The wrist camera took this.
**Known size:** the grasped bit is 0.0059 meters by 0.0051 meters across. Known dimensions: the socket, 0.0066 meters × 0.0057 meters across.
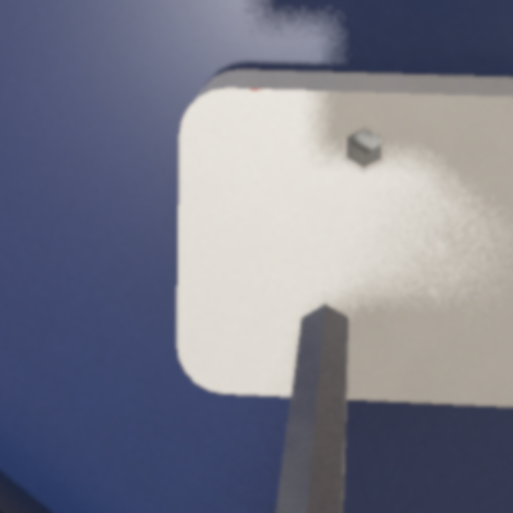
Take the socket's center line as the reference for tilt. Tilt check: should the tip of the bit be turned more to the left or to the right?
right
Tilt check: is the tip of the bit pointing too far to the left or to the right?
left
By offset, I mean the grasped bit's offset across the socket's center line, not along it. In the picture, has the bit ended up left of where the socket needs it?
Yes
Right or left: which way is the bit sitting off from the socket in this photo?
left
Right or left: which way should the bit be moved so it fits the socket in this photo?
right
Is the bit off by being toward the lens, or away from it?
Toward the lens, 1 mm.
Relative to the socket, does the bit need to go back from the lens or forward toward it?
Back from the lens, 1 mm.
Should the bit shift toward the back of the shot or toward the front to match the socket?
Toward the back
